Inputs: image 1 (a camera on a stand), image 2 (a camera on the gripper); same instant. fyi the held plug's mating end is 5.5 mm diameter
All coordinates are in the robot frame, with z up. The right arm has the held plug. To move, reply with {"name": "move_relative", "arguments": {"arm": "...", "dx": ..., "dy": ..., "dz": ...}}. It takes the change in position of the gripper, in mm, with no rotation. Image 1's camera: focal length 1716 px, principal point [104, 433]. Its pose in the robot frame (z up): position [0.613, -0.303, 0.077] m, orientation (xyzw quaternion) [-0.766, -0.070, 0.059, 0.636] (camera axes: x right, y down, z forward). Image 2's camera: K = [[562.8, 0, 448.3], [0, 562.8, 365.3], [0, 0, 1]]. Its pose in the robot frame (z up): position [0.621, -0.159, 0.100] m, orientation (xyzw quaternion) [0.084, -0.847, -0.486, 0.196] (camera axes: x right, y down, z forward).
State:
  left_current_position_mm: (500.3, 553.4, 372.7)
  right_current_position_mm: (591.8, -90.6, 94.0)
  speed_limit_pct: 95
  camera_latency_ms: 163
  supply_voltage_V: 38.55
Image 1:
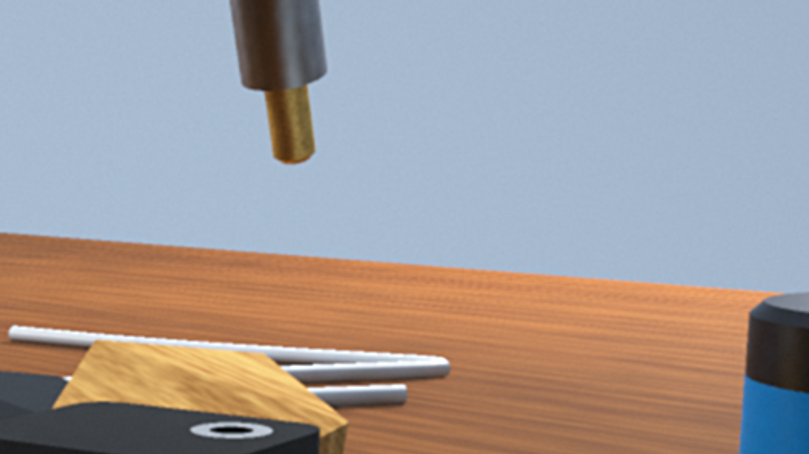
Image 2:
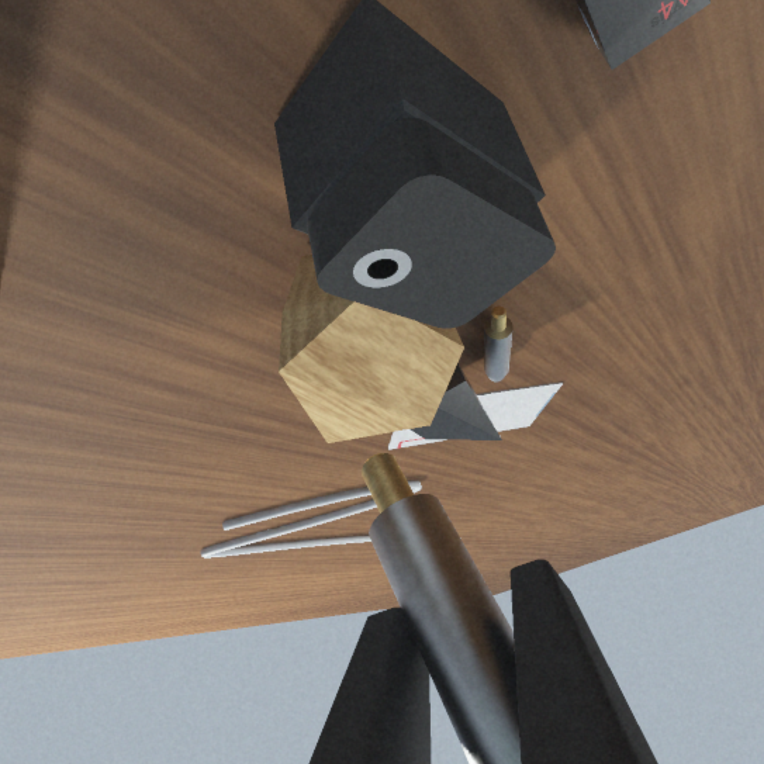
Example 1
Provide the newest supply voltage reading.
38.55 V
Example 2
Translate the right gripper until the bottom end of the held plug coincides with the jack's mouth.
{"name": "move_relative", "arguments": {"arm": "right", "dx": -7.3, "dy": -3.6, "dz": -34.9}}
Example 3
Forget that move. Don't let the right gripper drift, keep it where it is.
{"name": "move_relative", "arguments": {"arm": "right", "dx": 0.0, "dy": 0.0, "dz": 0.0}}
